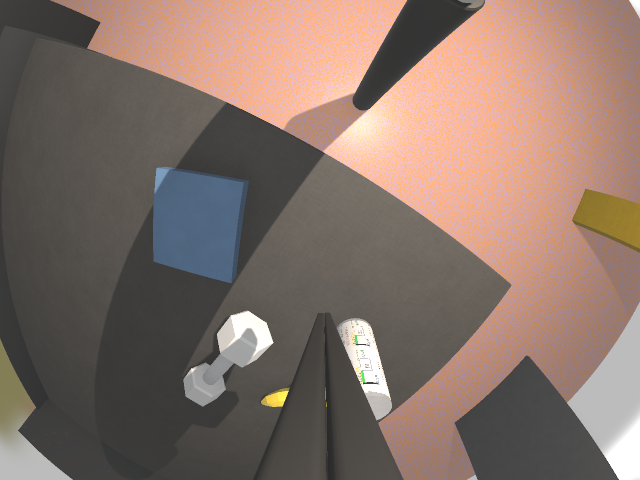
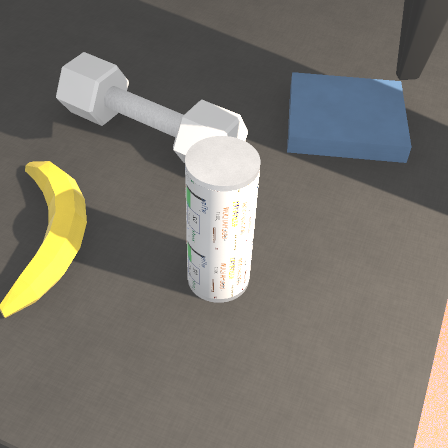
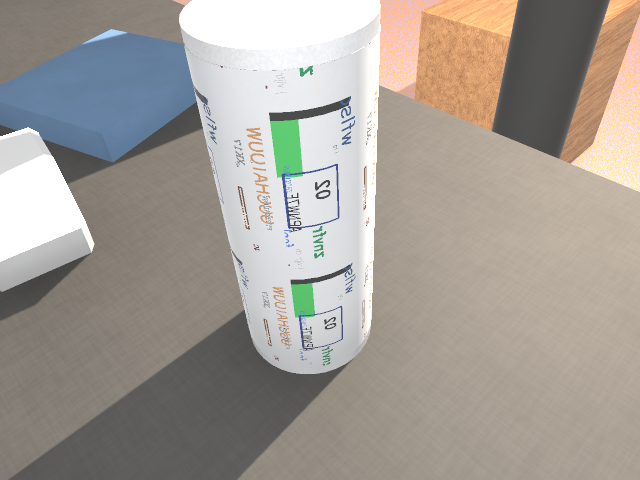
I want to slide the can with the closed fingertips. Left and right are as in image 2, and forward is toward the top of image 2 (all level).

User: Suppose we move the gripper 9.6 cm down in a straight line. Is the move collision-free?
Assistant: Yes.
